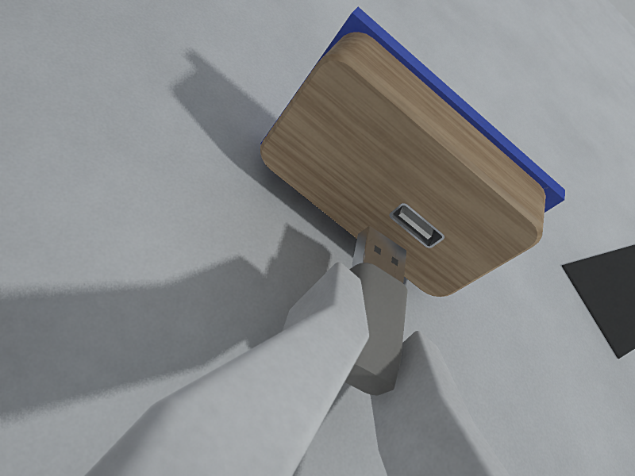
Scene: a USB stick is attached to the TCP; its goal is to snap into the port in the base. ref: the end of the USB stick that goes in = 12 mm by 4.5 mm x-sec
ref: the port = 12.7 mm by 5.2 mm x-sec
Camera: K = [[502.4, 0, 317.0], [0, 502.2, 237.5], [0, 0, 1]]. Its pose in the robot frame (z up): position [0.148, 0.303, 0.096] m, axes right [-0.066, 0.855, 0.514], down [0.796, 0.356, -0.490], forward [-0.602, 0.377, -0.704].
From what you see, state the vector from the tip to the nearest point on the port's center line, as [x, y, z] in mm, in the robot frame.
[1.6, 4.2, 5.2]
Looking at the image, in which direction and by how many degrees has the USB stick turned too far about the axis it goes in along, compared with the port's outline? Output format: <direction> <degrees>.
clockwise 4.0
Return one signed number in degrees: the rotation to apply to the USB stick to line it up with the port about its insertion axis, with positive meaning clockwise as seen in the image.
-4.0
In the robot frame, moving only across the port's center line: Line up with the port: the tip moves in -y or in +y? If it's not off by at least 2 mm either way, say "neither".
+y
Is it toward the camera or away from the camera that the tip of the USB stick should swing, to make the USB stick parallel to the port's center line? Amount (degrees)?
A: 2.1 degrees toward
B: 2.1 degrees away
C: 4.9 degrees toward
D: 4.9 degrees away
D
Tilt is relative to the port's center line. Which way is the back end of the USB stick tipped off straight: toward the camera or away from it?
The back end is tipped away from the camera.
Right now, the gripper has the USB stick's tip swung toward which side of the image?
Left
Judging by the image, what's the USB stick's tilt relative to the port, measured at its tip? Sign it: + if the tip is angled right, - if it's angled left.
-11.0°
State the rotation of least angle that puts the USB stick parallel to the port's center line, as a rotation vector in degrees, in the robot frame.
[0, 0, -12]
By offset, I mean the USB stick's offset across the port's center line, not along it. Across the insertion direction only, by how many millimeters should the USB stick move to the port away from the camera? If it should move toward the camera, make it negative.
-3.0 mm
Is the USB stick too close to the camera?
No.
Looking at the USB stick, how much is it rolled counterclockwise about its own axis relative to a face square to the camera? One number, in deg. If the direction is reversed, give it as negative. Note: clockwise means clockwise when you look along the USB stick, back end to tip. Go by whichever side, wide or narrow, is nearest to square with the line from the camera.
-35.6
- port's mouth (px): (416, 226)
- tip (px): (382, 241)
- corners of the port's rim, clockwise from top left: (390, 215), (403, 204), (443, 236), (429, 247)
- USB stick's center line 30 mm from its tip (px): (366, 351)
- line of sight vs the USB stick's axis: 48.4 degrees
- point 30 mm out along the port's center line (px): (383, 315)
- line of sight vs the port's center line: 39.9 degrees
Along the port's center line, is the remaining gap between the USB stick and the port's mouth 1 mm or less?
no
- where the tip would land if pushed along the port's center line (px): (389, 225)
